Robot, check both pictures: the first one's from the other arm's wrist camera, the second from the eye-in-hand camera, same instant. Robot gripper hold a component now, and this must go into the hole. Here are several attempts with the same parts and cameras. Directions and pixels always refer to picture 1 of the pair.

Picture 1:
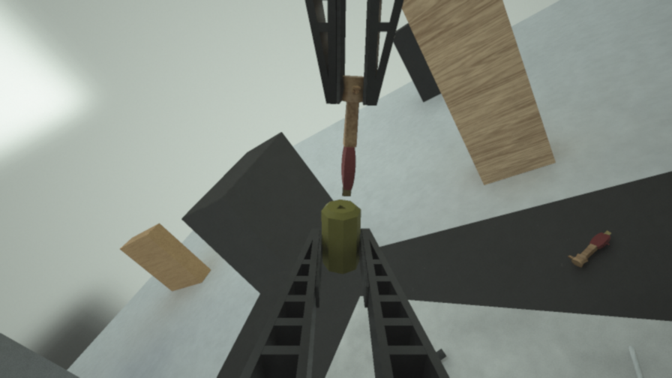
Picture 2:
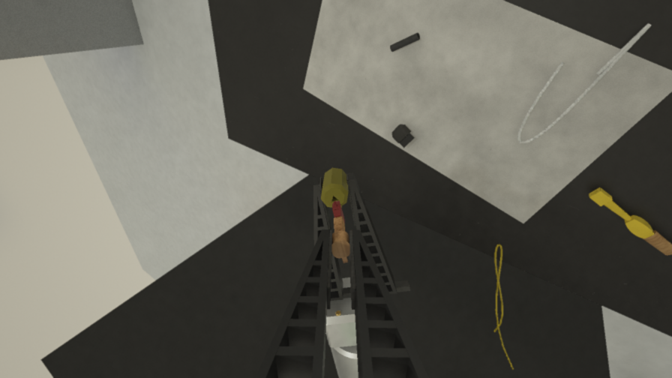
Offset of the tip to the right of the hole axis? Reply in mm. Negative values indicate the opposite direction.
2
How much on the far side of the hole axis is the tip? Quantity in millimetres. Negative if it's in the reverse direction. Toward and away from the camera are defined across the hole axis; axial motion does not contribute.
0
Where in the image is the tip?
(346, 195)
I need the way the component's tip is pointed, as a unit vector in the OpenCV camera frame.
[-0.05, 0.91, 0.41]

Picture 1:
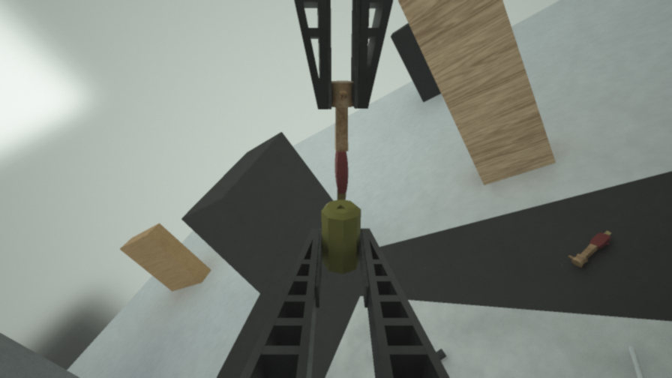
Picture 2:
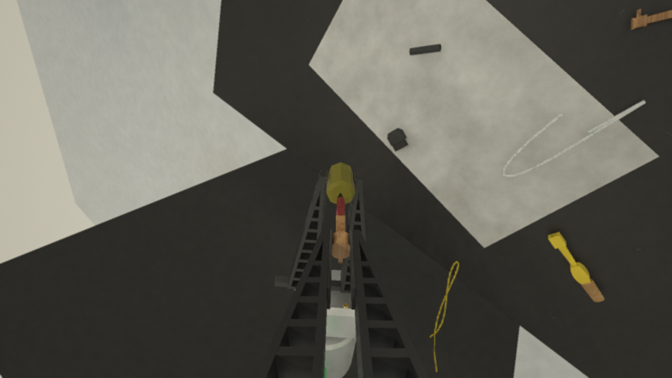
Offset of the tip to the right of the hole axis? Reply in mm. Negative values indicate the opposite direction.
0
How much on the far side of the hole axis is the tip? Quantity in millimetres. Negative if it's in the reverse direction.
0
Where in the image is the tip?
(341, 198)
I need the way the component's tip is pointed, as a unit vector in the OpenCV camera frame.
[0.00, 0.91, 0.42]

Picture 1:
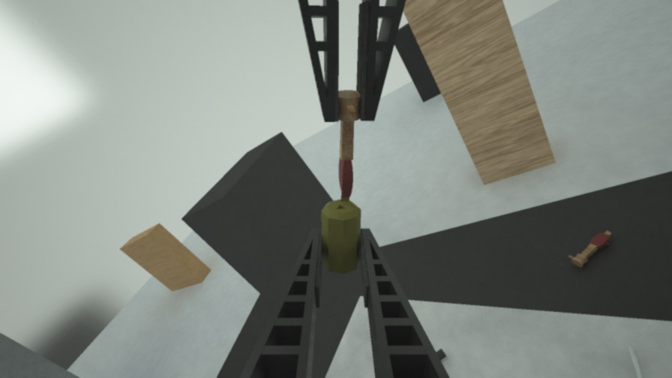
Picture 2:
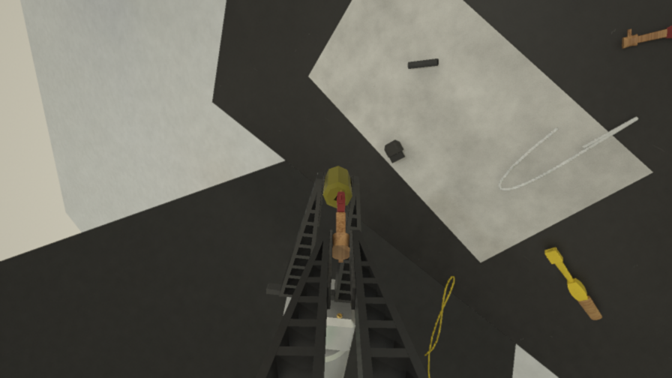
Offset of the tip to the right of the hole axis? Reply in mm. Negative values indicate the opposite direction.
2
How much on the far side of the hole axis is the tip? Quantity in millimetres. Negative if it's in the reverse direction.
6
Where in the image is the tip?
(344, 199)
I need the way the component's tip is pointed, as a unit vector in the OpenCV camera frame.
[-0.01, 0.82, 0.58]

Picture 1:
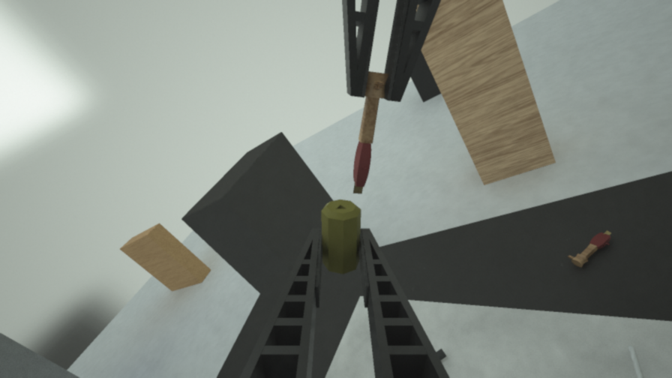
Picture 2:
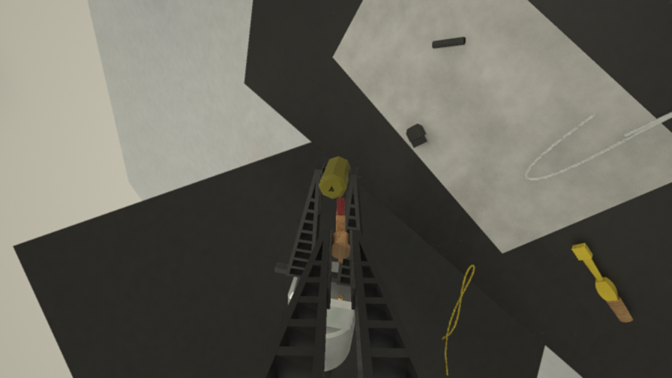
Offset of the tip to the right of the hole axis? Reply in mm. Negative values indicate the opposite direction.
8
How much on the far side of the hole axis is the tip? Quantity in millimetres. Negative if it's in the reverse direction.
-1
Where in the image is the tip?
(357, 192)
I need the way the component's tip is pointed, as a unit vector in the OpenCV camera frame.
[-0.12, 0.92, 0.38]

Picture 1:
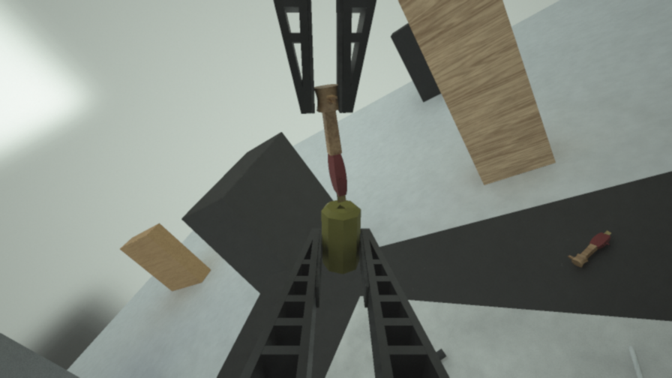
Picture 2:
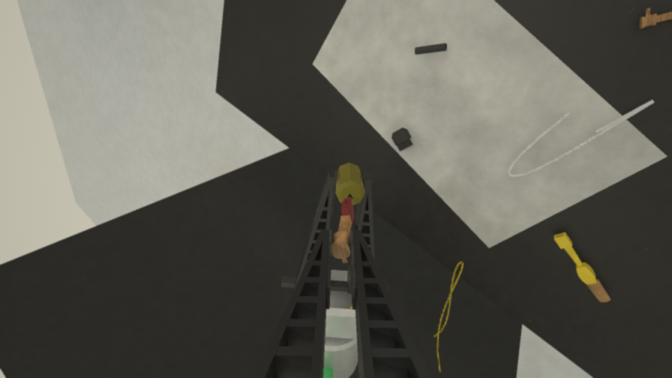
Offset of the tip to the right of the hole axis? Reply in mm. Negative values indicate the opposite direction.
0
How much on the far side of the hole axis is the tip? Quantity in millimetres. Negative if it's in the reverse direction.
0
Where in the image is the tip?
(341, 201)
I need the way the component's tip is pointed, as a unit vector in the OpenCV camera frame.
[0.13, 0.89, 0.43]
